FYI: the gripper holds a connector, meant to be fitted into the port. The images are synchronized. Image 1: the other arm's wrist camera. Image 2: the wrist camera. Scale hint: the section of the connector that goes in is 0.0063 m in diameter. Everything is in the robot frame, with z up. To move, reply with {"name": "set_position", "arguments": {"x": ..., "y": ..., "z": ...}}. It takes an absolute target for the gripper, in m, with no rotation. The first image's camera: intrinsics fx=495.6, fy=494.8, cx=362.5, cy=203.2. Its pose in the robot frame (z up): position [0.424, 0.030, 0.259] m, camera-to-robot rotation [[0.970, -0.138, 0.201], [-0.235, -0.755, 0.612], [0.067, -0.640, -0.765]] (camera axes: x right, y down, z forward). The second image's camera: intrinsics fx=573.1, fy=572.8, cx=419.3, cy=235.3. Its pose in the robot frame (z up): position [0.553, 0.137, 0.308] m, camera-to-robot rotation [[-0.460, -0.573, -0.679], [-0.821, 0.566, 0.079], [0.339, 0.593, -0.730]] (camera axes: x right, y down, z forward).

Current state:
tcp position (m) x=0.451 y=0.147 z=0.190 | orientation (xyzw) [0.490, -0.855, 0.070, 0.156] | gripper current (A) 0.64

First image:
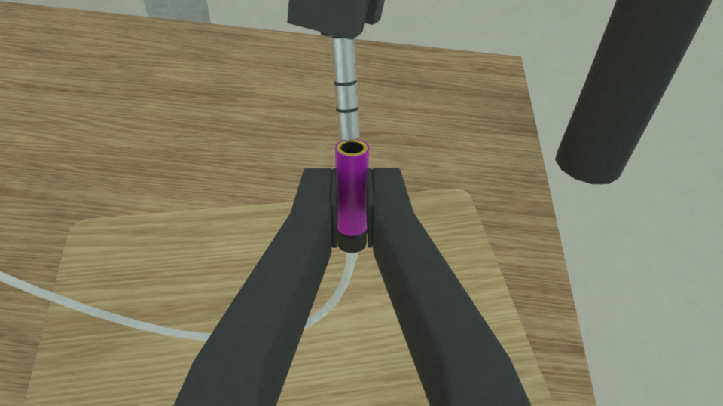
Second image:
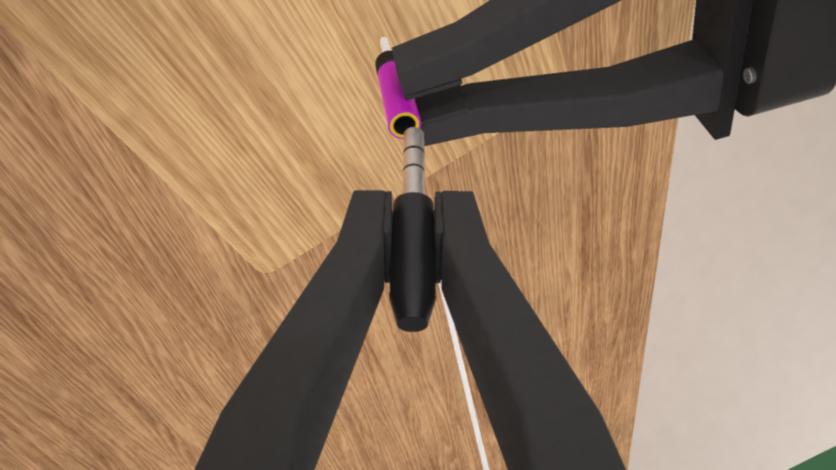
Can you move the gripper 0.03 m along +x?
{"name": "set_position", "arguments": {"x": 0.481, "y": 0.147, "z": 0.190}}
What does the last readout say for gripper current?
0.64 A
